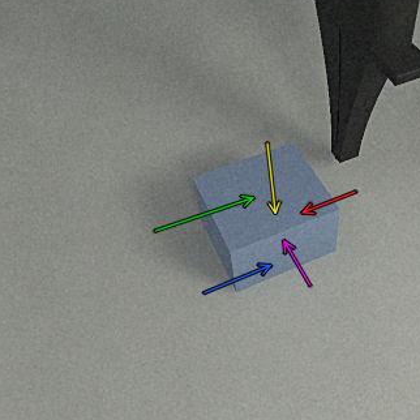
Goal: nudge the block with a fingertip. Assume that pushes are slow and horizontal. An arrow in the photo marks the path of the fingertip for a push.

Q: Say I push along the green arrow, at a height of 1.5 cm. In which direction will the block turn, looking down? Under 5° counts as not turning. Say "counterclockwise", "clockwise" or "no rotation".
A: clockwise
